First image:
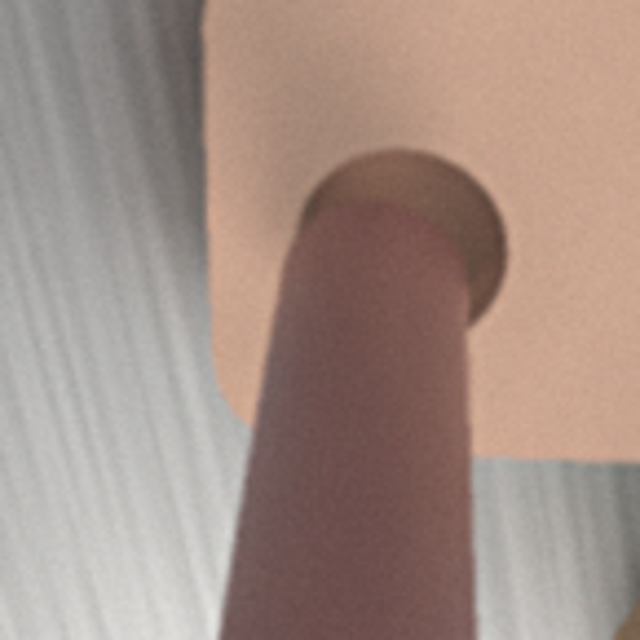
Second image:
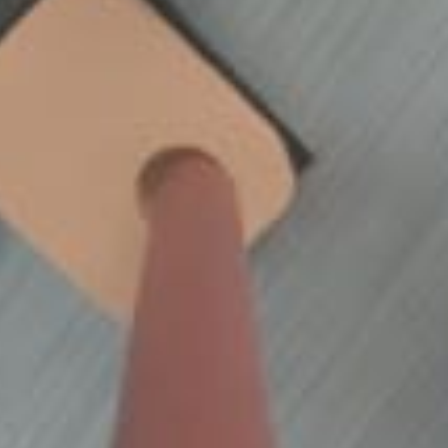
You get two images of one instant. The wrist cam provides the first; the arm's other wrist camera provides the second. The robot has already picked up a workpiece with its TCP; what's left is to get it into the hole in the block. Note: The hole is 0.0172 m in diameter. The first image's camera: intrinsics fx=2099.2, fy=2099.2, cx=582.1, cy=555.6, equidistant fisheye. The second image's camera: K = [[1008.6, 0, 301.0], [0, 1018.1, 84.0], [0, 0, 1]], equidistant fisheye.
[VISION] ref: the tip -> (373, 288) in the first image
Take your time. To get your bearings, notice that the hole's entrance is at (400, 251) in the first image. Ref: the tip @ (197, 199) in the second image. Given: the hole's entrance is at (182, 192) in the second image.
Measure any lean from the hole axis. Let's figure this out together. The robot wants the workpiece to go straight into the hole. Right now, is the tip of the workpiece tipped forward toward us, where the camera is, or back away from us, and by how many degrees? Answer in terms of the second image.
Back away from us, 4 degrees.
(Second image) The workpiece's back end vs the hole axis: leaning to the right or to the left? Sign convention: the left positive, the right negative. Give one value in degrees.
1
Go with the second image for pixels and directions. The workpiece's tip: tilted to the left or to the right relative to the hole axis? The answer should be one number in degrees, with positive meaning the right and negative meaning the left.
1
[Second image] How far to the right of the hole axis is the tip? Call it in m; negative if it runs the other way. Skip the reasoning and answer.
0.0025
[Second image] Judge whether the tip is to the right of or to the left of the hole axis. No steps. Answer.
right
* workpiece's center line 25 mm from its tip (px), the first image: (362, 428)
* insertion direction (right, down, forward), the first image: [0.00, -0.46, 0.89]
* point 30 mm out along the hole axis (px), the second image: (183, 251)
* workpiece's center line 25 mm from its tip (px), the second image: (196, 239)
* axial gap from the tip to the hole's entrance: 0.0041 m
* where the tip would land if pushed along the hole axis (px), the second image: (196, 192)
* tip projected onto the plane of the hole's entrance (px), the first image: (377, 270)
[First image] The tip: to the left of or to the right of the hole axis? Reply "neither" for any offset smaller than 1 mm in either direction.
left
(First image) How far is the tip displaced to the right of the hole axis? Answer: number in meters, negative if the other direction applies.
-0.0014
